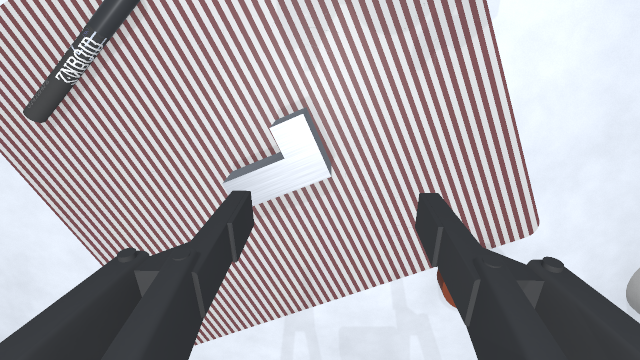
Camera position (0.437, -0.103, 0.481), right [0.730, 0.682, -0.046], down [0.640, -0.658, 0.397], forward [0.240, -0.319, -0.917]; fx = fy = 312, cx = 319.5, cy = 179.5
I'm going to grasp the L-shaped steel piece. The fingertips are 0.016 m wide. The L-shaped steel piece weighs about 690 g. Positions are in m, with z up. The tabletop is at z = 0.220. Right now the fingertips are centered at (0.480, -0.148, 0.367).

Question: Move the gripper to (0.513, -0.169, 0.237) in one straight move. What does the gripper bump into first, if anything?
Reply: The L-shaped steel piece

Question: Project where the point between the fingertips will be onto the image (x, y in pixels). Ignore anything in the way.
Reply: (345, 174)

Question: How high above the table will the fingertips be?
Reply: 0.017 m
